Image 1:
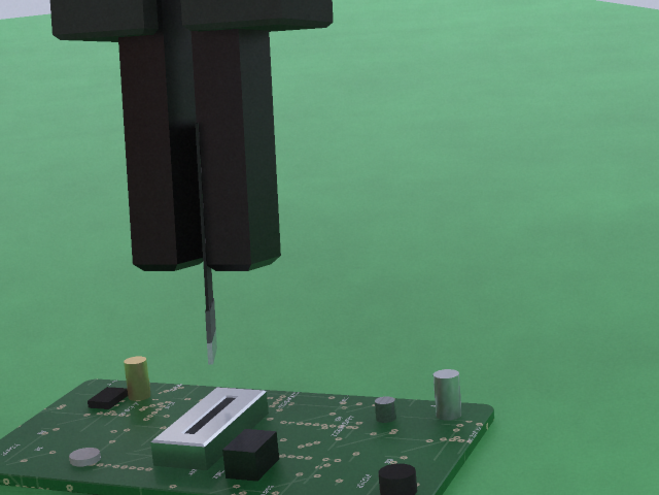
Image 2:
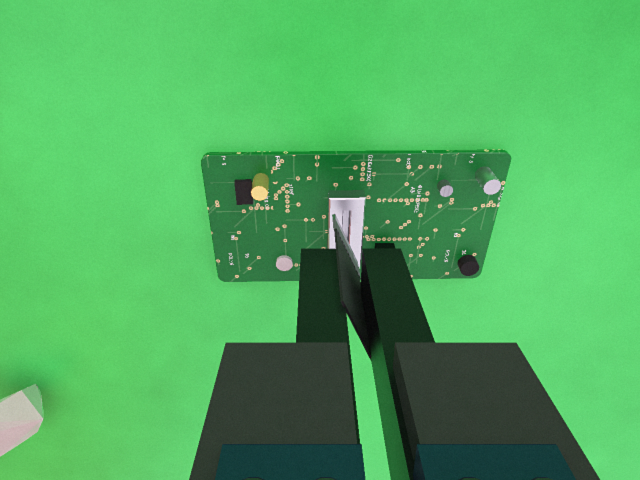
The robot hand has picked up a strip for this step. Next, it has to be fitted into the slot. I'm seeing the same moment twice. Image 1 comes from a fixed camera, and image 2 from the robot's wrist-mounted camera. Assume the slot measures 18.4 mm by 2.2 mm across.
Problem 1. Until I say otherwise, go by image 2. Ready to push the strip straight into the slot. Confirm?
Not yet. Swing the strip's rear end 9.4 degrees away from the camera, pivoting on its tip. Twist it 24.5 degrees clockwise, as seen from its rear end. Move the strip 6 mm away from the camera. Then slide it straight in.

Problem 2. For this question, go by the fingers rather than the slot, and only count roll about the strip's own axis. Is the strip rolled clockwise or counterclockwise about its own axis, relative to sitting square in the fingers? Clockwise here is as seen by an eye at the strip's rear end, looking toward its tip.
counterclockwise
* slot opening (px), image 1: x=210, y=414
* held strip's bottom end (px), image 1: x=212, y=356
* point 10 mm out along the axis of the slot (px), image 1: x=204, y=364
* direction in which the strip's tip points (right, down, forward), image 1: [0.05, 0.99, 0.10]
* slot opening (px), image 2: x=345, y=236
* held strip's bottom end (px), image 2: x=345, y=238
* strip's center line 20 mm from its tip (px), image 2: x=350, y=273
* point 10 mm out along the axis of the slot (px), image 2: x=348, y=255
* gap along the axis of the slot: 10 mm
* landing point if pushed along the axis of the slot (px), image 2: x=342, y=221
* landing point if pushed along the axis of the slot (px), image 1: x=218, y=402

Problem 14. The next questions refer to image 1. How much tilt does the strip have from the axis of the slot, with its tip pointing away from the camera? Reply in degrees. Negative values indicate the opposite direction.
-8.9

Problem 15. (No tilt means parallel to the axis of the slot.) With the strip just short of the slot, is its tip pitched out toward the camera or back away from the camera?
Out toward the camera
